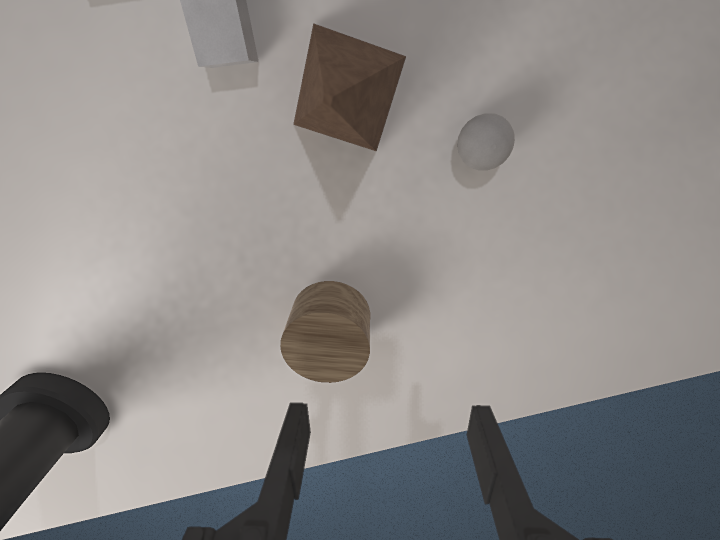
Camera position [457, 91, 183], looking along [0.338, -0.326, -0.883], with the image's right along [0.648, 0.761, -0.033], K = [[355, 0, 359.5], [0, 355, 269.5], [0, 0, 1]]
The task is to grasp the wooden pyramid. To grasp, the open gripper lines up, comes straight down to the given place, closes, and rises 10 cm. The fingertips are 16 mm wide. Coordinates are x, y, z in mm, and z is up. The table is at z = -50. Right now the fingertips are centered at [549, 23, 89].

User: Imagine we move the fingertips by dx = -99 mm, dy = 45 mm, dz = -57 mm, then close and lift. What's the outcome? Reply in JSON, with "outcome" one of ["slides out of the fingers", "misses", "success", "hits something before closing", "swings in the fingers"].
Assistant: {"outcome": "success"}

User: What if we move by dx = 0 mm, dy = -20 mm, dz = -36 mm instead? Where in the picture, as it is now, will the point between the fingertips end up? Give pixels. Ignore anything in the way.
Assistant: [354, 374]

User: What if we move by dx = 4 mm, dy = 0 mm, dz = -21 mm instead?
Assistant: [391, 383]

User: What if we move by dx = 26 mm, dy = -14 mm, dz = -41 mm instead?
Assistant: [394, 392]

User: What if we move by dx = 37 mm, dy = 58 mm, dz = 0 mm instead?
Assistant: [575, 407]

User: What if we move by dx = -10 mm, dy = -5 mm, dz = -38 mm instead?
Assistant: [364, 344]

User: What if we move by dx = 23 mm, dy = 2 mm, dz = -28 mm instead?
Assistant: [420, 393]
